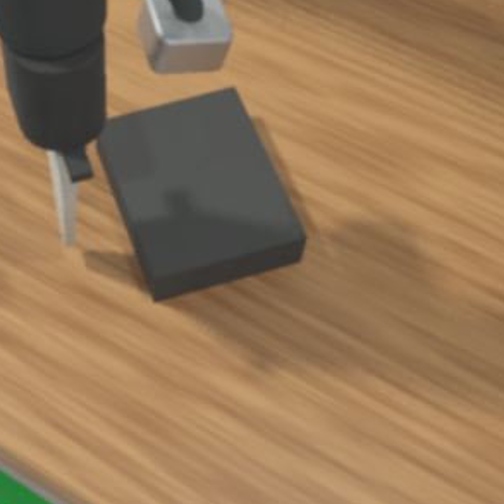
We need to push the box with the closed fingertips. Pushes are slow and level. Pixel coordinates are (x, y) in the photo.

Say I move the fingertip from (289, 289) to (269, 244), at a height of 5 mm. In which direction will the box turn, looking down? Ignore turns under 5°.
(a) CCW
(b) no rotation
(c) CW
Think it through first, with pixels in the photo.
In the photo, it goes mostly up.
The center of mass is at (195, 190). Projected to the push's height, it's at (194, 199).
The push's line passes right of the center of mass.
Pushing up, right of the center of mass, turns it counterclockwise.
Answer: a
